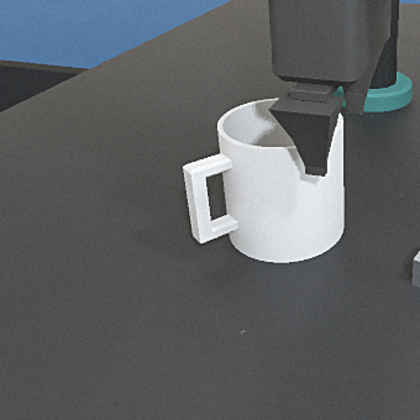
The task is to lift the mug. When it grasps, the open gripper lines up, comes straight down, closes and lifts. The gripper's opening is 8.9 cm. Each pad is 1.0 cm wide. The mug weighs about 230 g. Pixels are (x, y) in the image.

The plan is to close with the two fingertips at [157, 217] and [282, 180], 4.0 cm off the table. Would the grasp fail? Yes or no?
No
